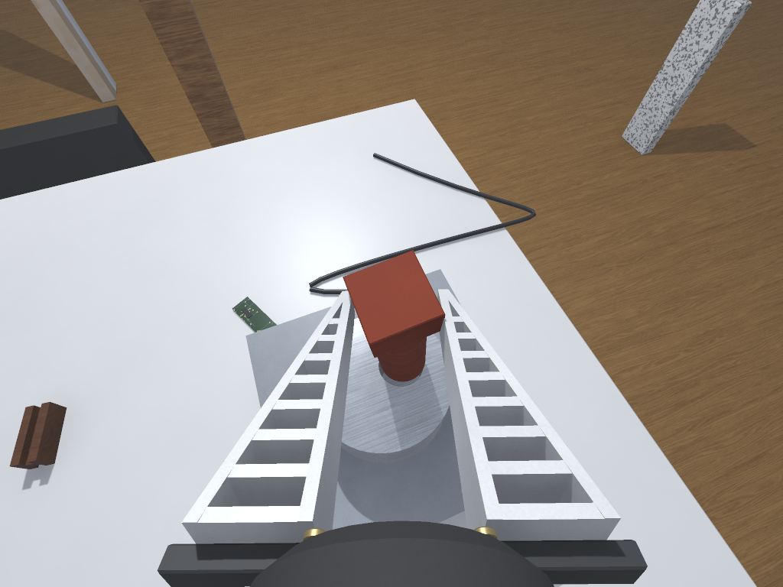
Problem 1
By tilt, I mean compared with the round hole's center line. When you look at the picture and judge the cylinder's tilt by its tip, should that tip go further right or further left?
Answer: The tip should go further left.
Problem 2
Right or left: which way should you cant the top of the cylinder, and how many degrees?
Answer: Right, 3 degrees
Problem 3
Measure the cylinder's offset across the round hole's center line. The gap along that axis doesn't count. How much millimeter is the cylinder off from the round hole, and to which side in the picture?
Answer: 1.1 mm to the right
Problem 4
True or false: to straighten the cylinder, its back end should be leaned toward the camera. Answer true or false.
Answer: false
